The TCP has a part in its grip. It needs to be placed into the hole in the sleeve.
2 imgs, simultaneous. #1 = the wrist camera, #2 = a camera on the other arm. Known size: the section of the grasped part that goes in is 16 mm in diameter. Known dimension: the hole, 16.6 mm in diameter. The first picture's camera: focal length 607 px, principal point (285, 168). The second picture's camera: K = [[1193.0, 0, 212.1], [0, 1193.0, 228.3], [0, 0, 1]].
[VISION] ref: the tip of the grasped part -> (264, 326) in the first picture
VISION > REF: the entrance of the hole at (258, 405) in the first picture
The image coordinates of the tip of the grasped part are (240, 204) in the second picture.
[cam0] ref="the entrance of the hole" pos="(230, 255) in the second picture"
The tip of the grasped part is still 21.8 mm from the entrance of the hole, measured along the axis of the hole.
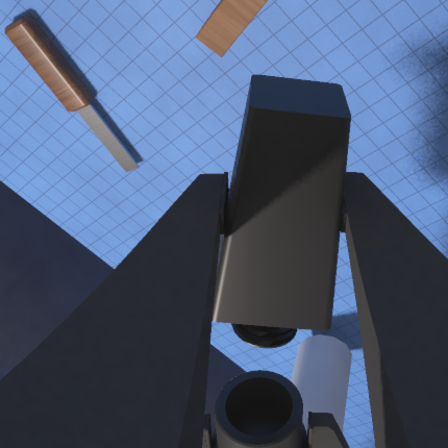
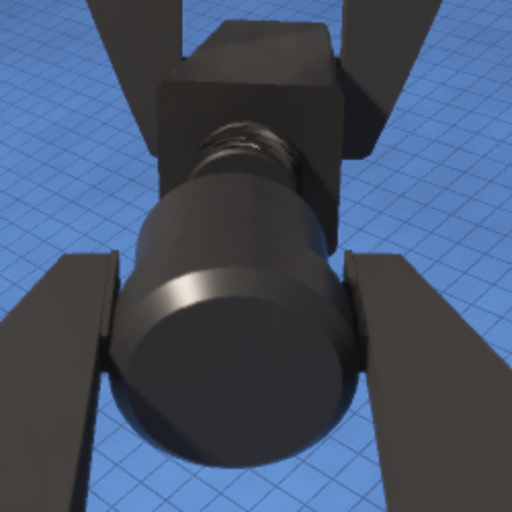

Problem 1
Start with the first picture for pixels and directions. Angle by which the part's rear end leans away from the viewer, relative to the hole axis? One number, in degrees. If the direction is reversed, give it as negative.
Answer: 5.4
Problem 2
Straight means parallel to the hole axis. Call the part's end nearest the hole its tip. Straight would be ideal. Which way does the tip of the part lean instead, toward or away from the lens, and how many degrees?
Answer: Toward the lens, 5.4°
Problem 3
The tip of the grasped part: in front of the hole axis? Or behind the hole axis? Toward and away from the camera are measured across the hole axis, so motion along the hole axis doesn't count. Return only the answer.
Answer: behind
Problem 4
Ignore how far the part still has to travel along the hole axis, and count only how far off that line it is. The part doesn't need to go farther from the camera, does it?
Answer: No, it doesn't.
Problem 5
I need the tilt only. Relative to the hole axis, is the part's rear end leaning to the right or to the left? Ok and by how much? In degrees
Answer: right, 7.2°
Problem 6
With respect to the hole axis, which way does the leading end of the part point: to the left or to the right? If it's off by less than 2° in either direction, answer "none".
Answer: left
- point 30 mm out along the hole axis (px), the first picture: (256, 319)
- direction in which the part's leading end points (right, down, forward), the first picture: [-0.13, 0.88, 0.45]
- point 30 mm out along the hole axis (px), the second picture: (228, 138)
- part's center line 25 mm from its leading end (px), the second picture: (257, 137)
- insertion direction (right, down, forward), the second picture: [0.00, 0.51, -0.86]
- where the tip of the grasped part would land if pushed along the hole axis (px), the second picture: (244, 295)
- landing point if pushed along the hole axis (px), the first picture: (265, 386)
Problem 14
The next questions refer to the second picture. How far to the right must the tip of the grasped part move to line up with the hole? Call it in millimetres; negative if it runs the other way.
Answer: -1.4
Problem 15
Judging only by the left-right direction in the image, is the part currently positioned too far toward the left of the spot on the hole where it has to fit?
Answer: No
